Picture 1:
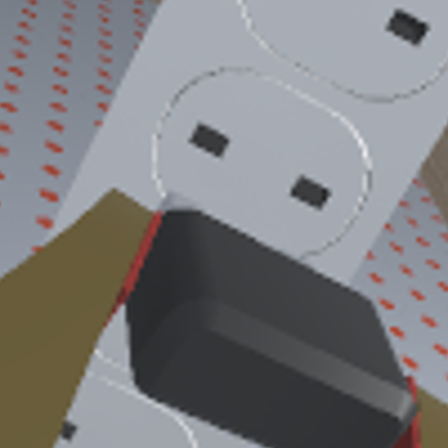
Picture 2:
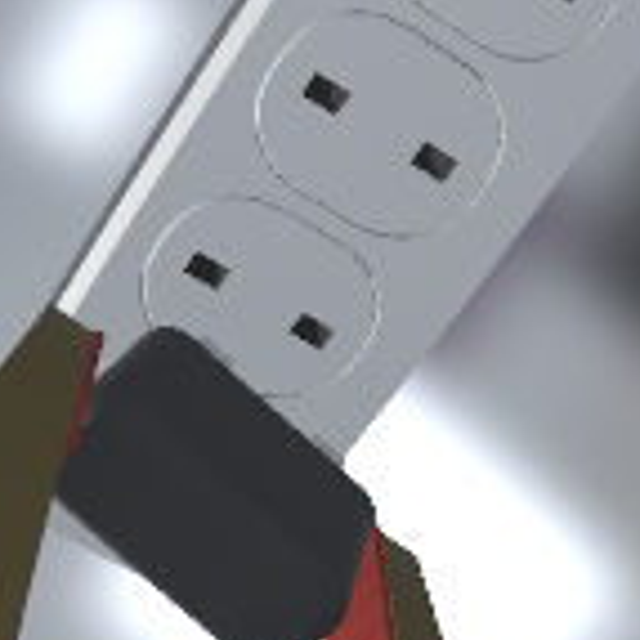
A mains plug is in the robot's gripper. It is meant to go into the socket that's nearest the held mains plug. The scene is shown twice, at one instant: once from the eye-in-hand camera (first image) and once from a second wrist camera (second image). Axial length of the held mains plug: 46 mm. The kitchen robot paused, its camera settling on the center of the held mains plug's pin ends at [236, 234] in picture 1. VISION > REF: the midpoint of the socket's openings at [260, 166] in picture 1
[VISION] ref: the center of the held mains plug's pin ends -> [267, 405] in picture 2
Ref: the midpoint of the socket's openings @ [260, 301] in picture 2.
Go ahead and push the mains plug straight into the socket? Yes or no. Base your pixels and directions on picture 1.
No. Swing the mains plug's tail end 15 degrees left and 5 degrees towards the camera, pivoting on its tip. Twist it 7 degrees counterclockwise, as seen from its tail end. Shift the mains plug 1.2 mm right. Then push it straight in.
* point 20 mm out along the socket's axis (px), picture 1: [251, 203]
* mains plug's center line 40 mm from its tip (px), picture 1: [276, 381]
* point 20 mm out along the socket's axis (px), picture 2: [260, 354]
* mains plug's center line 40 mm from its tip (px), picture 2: [195, 524]
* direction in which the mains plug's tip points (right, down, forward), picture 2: [0.26, -0.25, 0.93]
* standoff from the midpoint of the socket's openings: 35.4 mm
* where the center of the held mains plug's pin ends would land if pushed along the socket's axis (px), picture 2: [266, 304]
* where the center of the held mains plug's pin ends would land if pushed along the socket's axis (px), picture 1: [254, 164]
